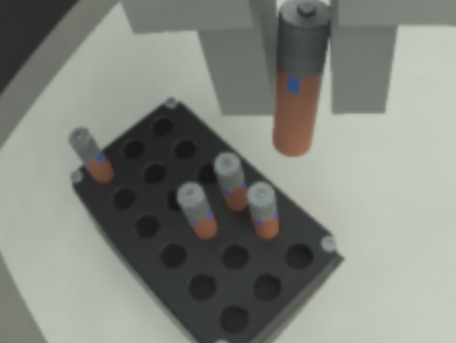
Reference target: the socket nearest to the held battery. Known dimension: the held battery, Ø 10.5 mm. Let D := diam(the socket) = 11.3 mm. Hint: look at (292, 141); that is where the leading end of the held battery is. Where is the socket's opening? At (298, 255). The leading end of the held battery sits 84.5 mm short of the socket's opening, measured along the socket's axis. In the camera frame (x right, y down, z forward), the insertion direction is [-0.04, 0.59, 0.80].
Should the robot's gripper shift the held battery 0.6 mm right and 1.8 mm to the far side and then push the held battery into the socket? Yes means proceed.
No. That move goes the wrong way. Tilt the held battery's rear end 5° left, pivoting on its leading end. Shift the held battery 0.6 mm right and 1.8 mm to the near side. Then slide it straight in.
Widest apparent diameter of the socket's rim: 27 px
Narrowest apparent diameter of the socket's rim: 25 px
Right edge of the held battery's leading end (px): (311, 141)
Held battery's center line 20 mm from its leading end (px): (297, 92)
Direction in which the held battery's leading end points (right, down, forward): [-0.12, 0.61, 0.79]
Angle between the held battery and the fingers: 7°
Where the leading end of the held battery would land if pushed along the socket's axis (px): (297, 251)
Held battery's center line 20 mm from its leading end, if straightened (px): (290, 93)
